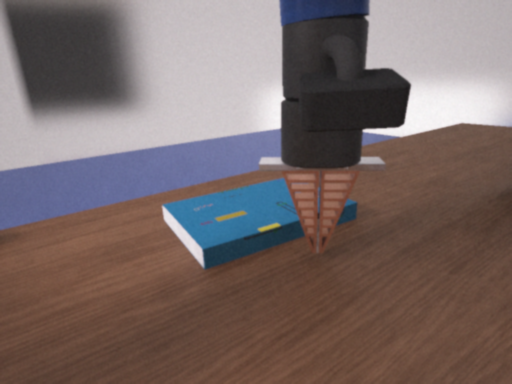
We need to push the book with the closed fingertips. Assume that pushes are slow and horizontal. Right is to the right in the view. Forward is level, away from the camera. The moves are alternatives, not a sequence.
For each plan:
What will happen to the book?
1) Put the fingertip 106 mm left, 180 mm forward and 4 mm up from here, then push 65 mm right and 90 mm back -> It slides, and turns clockwise by about 15° (seen from above).
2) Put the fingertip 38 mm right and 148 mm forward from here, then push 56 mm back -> It slides, and turns clockwise by about 15° (seen from above).
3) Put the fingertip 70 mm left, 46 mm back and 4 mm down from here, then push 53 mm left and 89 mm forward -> It slides, and turns clockwise by about 30° (seen from above).
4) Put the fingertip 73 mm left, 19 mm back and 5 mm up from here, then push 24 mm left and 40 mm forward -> It slides, and turns clockwise by about 15° (seen from above).
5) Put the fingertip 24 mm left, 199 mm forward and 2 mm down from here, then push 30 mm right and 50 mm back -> It slides, and turns clockwise by about 20° (seen from above).
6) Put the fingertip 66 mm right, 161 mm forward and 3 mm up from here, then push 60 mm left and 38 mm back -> It slides along with almost no turn.
